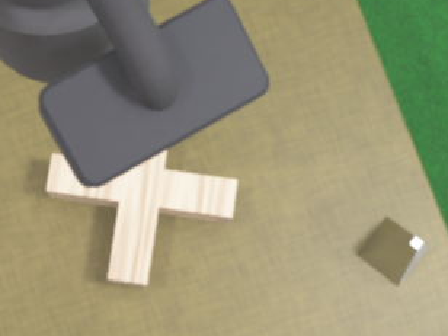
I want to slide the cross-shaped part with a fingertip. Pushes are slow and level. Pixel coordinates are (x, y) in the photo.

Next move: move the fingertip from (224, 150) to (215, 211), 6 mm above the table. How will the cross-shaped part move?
It slides, and turns clockwise by about 25° (seen from above).
